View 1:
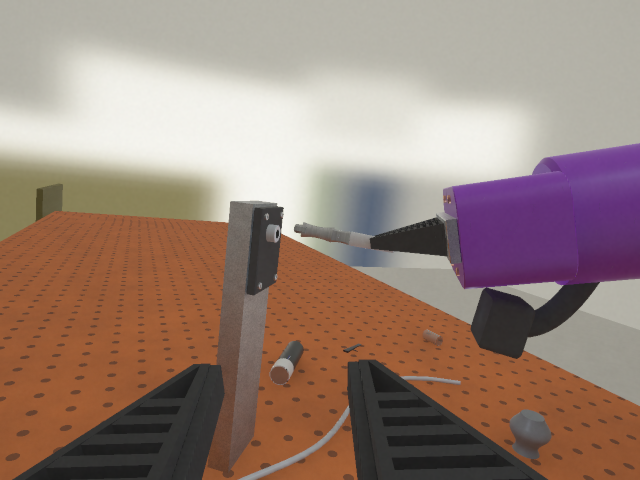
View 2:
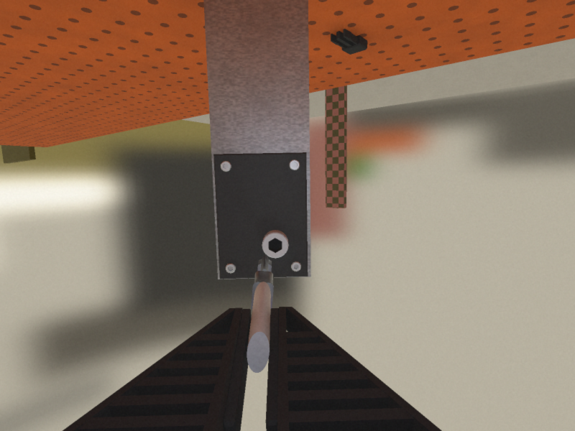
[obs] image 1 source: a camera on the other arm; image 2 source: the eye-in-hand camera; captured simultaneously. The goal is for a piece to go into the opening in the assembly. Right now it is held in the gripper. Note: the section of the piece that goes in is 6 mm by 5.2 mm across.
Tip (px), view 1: x=295, y=228
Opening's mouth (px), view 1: x=277, y=234
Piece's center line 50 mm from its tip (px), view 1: x=367, y=241
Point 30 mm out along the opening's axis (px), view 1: x=320, y=240
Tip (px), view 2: x=264, y=264
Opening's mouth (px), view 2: x=275, y=245
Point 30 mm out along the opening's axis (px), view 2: x=274, y=265
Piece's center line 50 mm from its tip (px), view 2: x=261, y=314
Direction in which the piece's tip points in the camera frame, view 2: [-0.05, -0.09, 0.99]
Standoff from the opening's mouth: 10.6 mm
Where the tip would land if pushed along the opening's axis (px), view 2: x=265, y=257
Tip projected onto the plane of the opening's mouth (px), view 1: x=280, y=225

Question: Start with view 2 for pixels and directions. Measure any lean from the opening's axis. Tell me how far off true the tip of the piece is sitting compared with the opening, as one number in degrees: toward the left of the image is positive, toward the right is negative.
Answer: 2°

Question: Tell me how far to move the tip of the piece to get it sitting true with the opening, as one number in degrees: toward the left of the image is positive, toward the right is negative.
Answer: -2°

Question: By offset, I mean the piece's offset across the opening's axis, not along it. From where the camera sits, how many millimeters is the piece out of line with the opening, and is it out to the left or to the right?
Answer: 4.1 mm, to the left

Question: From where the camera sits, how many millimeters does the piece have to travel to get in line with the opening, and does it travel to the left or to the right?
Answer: 4.1 mm, to the right

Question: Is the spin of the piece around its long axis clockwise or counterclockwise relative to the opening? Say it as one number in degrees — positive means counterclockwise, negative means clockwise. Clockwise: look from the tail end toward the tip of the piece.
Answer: -6

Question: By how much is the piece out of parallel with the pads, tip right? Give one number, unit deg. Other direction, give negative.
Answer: -2

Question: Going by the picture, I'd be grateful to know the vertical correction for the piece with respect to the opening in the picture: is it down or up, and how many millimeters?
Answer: Up, 5.3 mm

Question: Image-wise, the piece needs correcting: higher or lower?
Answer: Higher

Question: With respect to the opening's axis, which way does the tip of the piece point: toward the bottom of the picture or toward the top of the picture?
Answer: Down

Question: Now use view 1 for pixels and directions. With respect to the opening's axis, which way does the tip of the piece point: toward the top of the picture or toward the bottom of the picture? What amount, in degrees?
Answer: Up, 3 degrees

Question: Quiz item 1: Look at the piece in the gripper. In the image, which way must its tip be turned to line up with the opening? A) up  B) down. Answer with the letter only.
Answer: B
